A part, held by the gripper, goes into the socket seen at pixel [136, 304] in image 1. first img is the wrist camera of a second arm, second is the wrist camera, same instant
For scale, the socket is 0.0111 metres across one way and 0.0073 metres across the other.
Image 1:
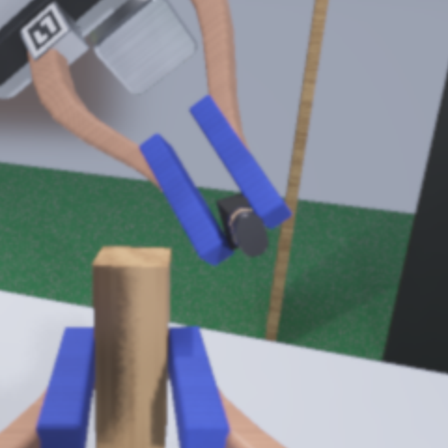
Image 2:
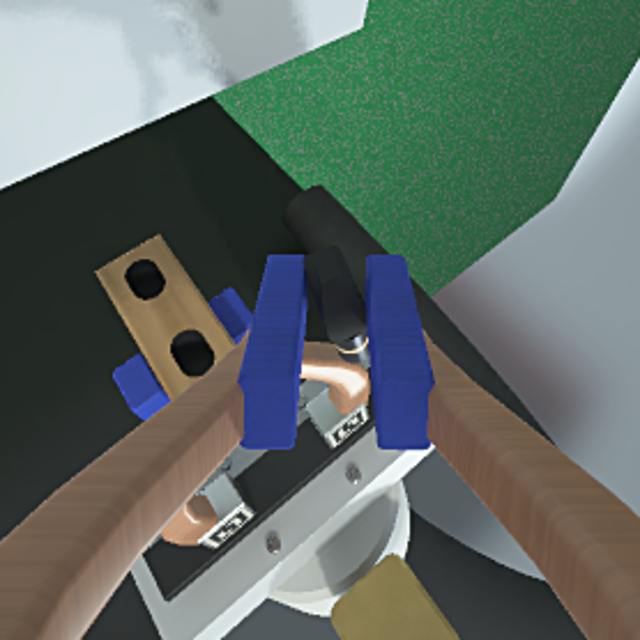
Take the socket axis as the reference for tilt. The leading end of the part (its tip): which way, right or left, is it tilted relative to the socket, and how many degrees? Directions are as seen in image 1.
Right, 6°
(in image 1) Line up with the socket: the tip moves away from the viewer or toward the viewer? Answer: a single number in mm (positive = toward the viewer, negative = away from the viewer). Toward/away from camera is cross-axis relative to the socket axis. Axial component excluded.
-17.3
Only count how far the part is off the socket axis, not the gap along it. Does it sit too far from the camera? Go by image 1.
No.
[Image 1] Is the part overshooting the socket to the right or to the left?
right
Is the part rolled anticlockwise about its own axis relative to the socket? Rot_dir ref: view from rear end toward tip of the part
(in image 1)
no
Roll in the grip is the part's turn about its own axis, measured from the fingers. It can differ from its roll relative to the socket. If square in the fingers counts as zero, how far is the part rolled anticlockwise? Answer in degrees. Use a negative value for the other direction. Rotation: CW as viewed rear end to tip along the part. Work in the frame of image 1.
20
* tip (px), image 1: (252, 235)
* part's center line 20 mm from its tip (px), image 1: (237, 221)
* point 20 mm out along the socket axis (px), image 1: (144, 279)
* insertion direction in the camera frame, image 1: [-0.11, 0.21, -0.97]
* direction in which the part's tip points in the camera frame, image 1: [0.00, 0.18, -0.98]
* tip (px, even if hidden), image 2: (351, 339)
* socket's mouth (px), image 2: (192, 352)
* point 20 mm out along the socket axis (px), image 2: (169, 305)
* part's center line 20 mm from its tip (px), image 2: (336, 294)
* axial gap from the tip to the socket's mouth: 0.5 mm
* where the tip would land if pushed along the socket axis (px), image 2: (351, 340)
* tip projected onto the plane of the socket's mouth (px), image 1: (252, 236)
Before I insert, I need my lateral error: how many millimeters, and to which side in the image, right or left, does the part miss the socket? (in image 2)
31.4 mm, right
